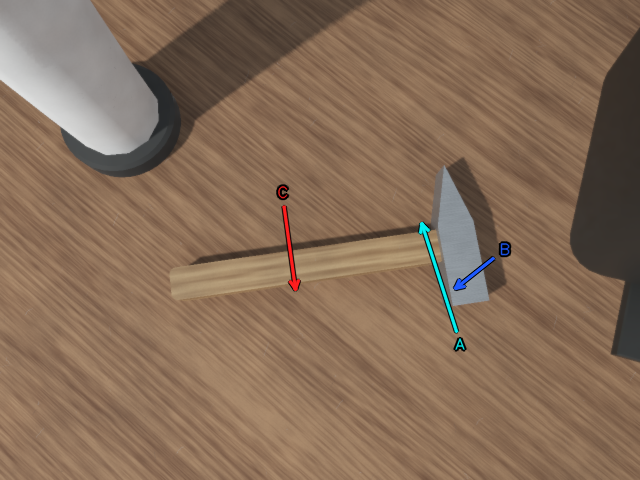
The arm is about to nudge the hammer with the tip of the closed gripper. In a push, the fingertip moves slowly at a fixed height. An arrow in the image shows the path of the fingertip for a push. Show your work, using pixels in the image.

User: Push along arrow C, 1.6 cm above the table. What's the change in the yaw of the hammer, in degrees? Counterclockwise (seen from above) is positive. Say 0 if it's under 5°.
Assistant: Center of mass: (438, 250)
Path: (284, 206) to (295, 289)
Looking along the push, its line passes 11.1 cm right of the center of mass.
Pushing on the right turns it counterclockwise.
Answer: 18
